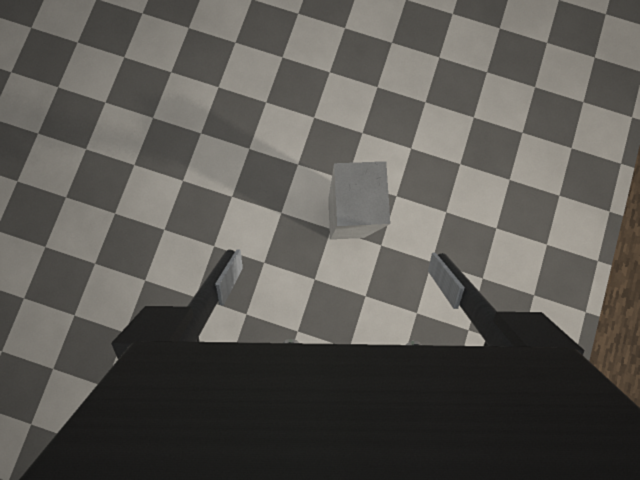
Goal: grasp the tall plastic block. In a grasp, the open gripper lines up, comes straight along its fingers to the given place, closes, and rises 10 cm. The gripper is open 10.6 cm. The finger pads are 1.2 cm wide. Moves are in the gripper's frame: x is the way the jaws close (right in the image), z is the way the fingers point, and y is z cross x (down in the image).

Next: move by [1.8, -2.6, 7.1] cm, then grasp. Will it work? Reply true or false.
true

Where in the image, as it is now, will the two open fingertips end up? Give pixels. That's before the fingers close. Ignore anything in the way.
[286, 184] and [425, 187]

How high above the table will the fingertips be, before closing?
6.7 cm

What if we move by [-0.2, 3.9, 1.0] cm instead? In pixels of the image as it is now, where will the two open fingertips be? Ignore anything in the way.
[249, 302] and [410, 305]

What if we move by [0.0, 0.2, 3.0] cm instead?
[254, 238] and [412, 241]
